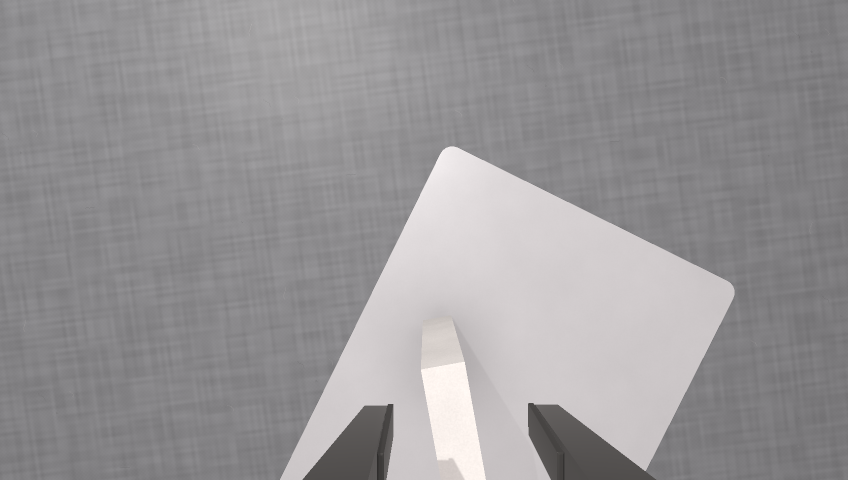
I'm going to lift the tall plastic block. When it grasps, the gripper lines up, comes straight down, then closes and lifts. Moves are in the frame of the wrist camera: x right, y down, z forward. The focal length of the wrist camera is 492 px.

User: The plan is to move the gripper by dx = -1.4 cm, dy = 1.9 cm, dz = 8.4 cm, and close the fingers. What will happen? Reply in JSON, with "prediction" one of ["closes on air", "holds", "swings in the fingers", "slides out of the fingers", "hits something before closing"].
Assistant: {"prediction": "hits something before closing"}
